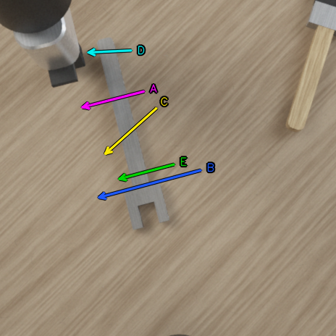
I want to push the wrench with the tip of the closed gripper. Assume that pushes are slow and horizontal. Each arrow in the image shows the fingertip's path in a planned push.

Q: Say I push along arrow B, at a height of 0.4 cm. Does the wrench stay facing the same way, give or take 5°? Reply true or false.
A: false
